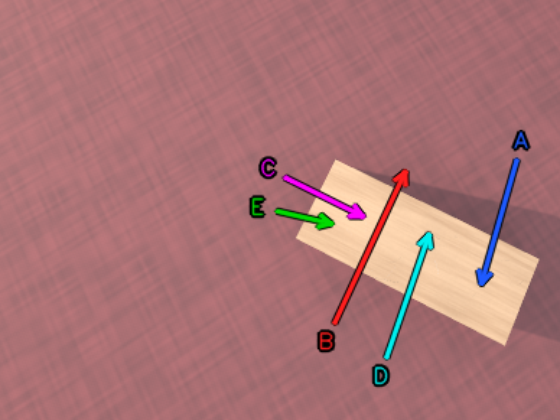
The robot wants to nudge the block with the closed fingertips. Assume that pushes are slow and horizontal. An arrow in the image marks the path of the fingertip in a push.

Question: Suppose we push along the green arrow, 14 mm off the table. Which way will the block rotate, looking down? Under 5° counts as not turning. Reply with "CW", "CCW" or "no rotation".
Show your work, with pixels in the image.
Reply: The push goes from (277, 211) to (331, 223).
In the image, it goes mostly right.
The center of mass is at (416, 244).
The push's line passes through the center of mass.
Pushing right, through the center of mass, slides it with almost no turn.
Answer: no rotation
